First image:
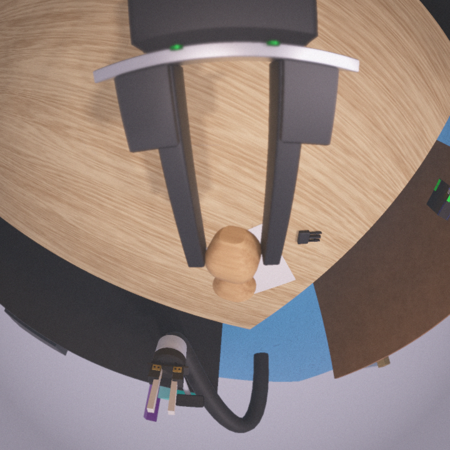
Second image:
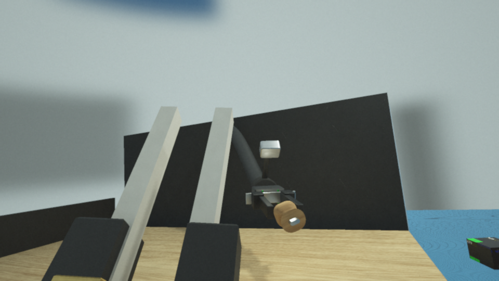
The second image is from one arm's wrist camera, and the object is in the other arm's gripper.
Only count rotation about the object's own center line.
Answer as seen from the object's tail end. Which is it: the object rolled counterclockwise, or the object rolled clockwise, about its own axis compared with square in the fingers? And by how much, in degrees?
Clockwise, 20°

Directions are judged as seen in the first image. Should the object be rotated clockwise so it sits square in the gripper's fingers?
No

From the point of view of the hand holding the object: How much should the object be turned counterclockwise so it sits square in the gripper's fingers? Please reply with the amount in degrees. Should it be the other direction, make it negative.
20
